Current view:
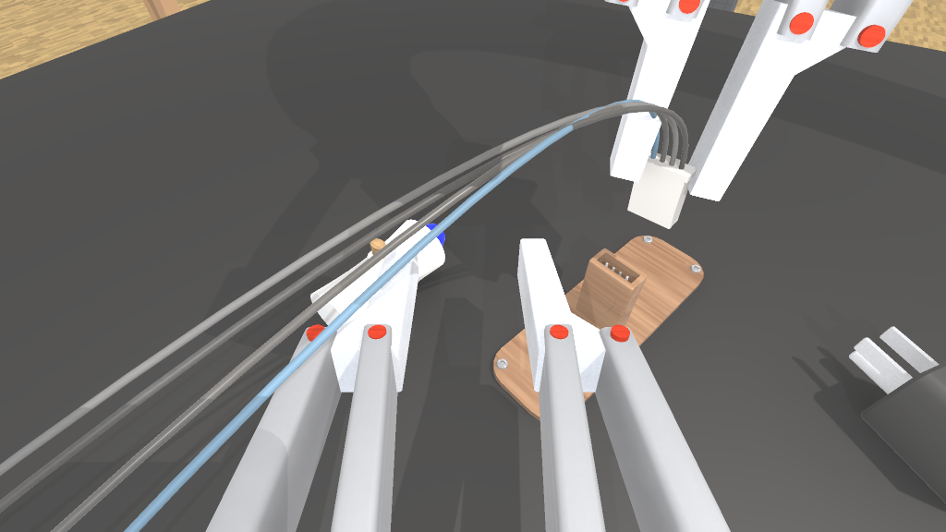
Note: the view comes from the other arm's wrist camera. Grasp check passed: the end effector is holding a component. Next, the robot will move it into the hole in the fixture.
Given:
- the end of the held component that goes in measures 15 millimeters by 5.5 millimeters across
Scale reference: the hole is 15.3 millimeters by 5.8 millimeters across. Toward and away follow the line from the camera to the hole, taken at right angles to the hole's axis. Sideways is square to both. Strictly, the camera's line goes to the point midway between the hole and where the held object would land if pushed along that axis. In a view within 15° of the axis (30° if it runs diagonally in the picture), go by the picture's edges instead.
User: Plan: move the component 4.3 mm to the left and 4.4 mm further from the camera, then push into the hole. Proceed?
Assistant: Not yet. That move goes the wrong way. Tilt the component's top 4° to the right, pivoting on its bottom. Roll it 3° clockwise, as seen from its top. Move the component 4.3 mm to the left and 4.4 mm nearer to the camera. Then push it straight in.
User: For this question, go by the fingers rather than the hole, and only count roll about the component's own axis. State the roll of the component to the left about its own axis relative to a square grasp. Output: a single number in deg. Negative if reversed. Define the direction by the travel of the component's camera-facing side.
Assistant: 29
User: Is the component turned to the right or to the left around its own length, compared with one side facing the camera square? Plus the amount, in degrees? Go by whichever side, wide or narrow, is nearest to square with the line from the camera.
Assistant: 20° left
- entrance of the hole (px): [618, 267]
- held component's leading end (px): [651, 215]
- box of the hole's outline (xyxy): [596, 252, 640, 283]
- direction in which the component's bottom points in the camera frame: [0.07, 0.70, 0.71]
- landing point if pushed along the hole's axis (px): [632, 263]
